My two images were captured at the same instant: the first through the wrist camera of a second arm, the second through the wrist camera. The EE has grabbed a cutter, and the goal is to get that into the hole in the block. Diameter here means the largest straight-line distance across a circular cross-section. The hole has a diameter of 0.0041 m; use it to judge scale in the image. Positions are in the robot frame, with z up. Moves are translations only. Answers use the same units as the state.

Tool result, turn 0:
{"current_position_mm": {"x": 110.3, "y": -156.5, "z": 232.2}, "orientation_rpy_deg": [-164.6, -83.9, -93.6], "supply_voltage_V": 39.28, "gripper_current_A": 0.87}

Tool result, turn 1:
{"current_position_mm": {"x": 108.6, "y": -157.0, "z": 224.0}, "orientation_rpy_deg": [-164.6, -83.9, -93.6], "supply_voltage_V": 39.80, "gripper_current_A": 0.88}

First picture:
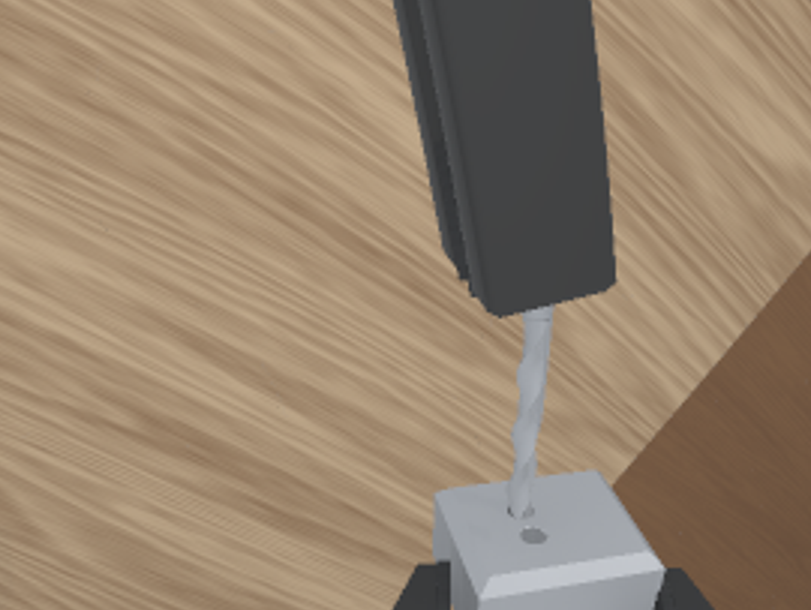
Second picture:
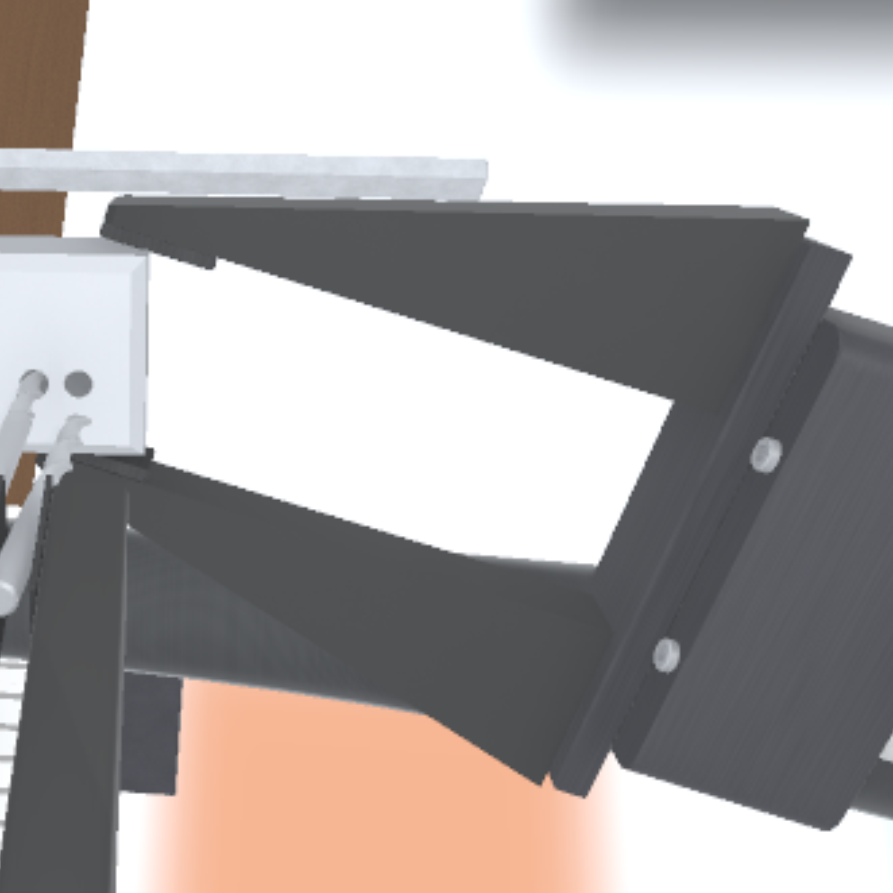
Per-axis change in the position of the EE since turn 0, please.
{"x": -1.7, "y": -0.5, "z": -8.2}
